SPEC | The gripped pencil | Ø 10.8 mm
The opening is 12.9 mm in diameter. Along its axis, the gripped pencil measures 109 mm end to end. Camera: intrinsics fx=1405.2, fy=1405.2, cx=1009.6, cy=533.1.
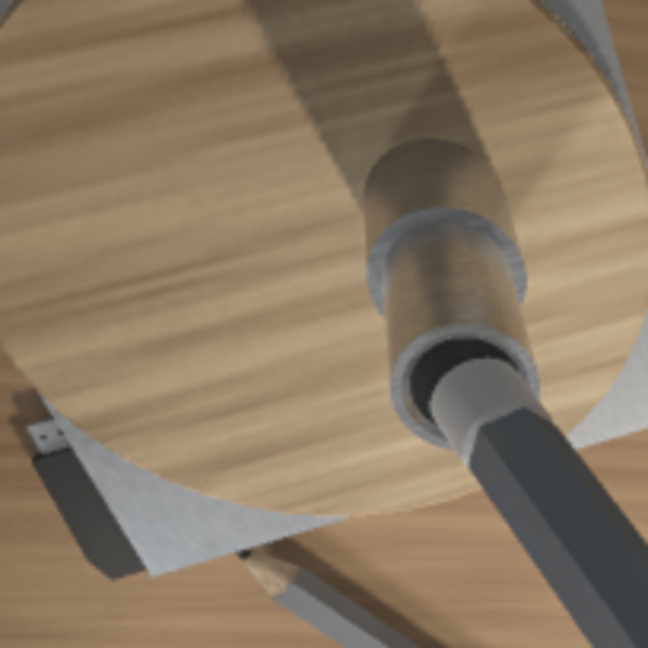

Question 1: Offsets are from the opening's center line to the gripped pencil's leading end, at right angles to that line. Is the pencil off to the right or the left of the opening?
It's off to the right.
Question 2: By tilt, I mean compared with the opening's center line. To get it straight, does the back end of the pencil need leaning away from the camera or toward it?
Toward the camera
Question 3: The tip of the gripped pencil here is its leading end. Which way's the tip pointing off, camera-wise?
Toward the camera.
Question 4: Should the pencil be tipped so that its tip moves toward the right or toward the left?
Its tip should move toward the right.
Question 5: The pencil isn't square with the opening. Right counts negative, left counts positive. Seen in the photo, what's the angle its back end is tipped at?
-16.6°
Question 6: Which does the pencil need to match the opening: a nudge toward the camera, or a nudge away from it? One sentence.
It needs a nudge away from the camera.
